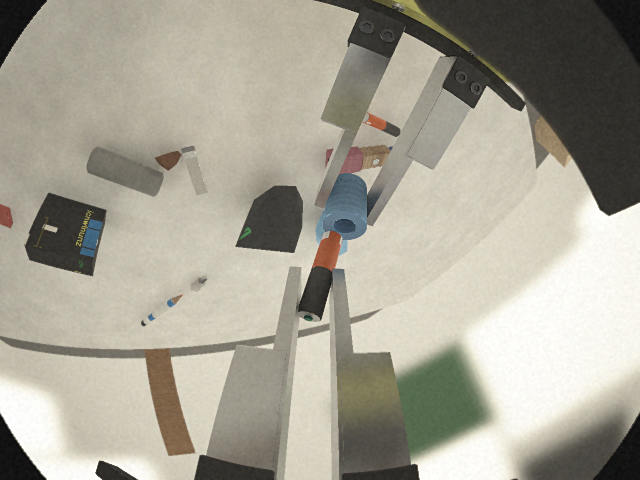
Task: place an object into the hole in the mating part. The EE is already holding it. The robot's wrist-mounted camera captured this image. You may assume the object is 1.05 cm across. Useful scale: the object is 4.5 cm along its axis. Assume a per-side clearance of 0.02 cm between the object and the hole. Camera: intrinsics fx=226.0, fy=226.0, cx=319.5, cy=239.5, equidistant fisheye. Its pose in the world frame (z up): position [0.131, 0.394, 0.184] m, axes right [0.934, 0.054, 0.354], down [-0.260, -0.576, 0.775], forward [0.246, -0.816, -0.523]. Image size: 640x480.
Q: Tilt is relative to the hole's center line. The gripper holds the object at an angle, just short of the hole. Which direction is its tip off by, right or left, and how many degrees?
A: Right, 7 degrees
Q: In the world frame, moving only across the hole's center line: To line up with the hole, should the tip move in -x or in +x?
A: +x
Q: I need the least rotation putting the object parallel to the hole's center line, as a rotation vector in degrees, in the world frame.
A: [5, 7, 3]
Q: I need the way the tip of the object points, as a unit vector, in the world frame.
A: [0.58, -0.09, -0.81]
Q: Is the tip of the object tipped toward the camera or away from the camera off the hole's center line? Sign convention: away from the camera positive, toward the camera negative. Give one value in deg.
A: 6
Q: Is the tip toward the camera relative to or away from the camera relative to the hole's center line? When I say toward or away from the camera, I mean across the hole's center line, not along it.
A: away
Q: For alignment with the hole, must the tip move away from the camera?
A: no
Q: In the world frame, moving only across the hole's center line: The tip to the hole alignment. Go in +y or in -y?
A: +y
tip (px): (332, 237)
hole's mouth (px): (344, 227)
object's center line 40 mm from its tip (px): (311, 308)
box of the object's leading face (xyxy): [323, 230, 342, 244]
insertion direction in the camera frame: [0.13, -0.81, 0.58]
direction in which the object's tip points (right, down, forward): [0.25, -0.73, 0.64]
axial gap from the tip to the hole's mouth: 2 mm
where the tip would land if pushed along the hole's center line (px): (332, 234)
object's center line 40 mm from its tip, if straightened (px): (322, 313)
